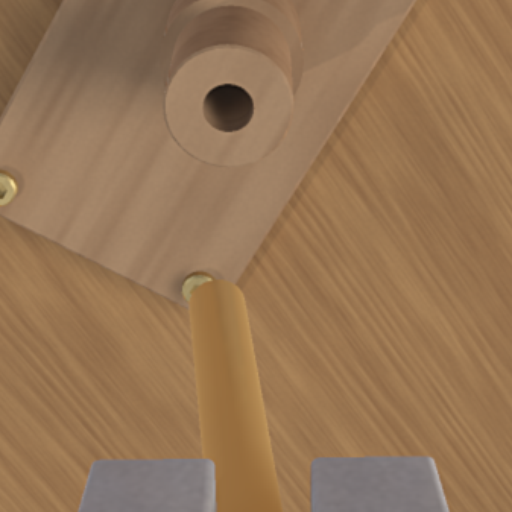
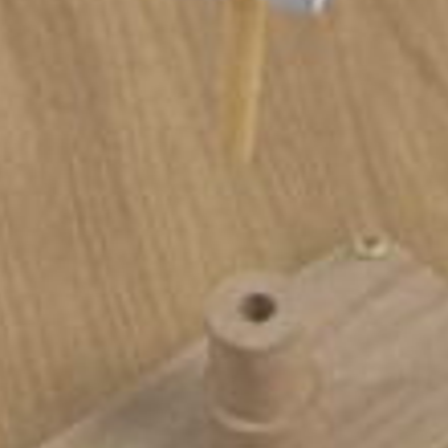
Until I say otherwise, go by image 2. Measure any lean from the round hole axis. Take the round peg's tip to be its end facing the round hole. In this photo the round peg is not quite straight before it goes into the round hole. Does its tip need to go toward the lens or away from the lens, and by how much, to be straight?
Toward the lens, 2°
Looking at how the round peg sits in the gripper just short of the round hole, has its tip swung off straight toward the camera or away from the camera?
Its tip has swung 2° away from the camera.
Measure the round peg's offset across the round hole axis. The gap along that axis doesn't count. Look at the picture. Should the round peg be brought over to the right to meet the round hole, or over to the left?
right
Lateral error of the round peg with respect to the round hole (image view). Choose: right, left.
Left
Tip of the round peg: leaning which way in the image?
Left
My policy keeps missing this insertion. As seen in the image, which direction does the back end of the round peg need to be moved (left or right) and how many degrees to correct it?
Left, 6 degrees
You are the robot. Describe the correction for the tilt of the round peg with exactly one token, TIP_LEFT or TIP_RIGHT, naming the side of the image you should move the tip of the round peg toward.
TIP_RIGHT
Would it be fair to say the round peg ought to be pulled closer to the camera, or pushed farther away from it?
pushed
